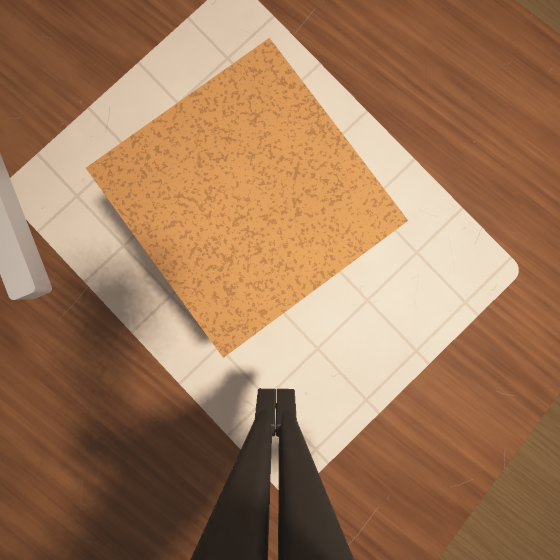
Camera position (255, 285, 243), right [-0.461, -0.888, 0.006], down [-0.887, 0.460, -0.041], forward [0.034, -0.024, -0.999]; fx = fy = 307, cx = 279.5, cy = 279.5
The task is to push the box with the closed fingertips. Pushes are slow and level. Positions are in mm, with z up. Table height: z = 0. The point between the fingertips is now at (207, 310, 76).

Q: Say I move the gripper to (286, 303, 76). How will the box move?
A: It slides, and turns clockwise by about 20° (seen from above).

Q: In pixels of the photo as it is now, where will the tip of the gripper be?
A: (221, 257)

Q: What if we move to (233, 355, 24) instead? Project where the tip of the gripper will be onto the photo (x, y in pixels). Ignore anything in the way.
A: (203, 366)

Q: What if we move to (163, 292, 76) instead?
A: (344, 451)

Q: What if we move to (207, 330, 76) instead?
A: (243, 410)
